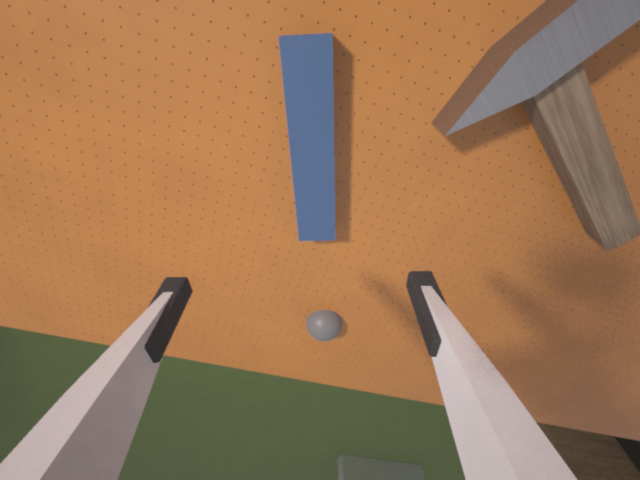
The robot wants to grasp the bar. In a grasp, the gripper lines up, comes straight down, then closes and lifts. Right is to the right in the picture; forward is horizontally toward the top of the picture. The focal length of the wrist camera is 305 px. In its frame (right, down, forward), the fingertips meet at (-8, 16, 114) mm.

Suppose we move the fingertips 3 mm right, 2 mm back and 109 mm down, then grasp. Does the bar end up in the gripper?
Yes.

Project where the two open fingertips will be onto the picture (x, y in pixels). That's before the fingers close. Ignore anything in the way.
(250, 172) and (371, 168)
